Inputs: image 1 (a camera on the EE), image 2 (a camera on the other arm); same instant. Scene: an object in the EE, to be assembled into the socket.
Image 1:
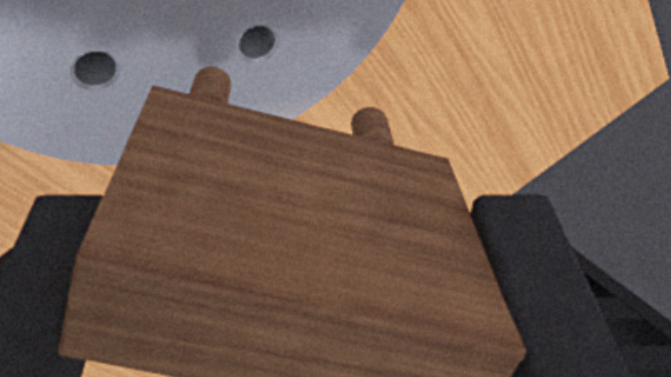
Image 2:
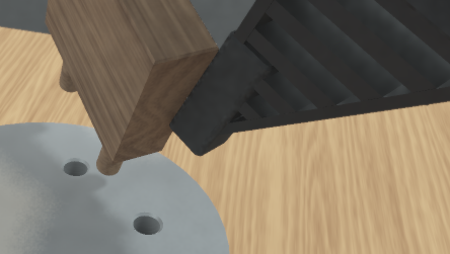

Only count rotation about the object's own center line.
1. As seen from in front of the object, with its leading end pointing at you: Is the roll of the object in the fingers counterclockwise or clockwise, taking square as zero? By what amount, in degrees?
16° counterclockwise
